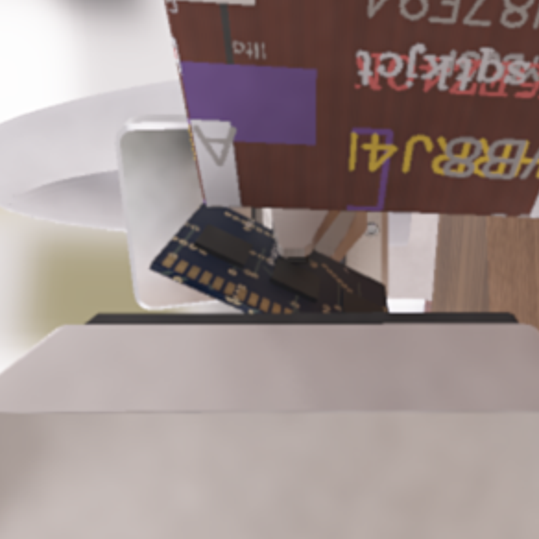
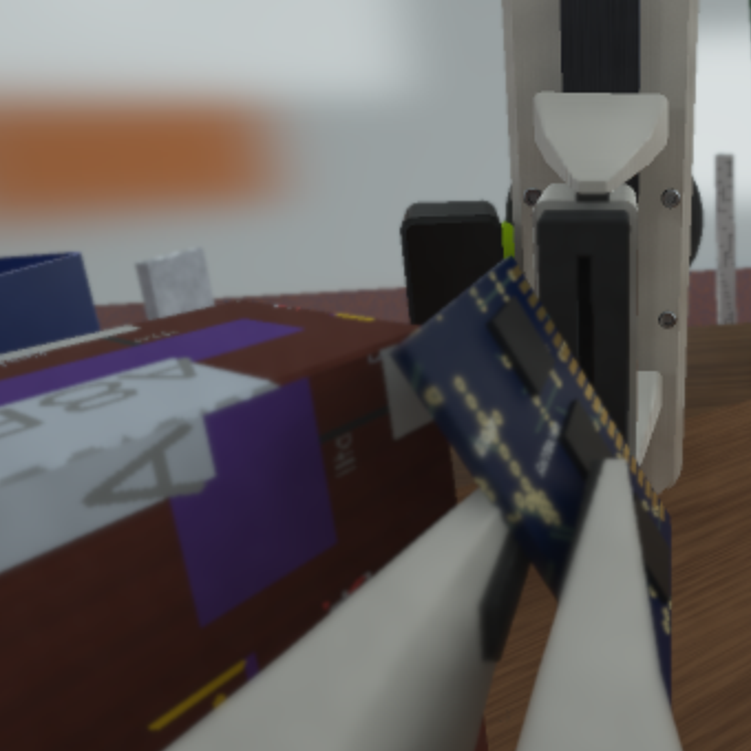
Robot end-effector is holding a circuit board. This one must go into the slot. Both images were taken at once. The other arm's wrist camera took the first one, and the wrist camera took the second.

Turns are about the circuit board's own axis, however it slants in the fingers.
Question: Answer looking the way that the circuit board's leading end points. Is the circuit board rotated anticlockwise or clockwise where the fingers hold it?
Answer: Anticlockwise
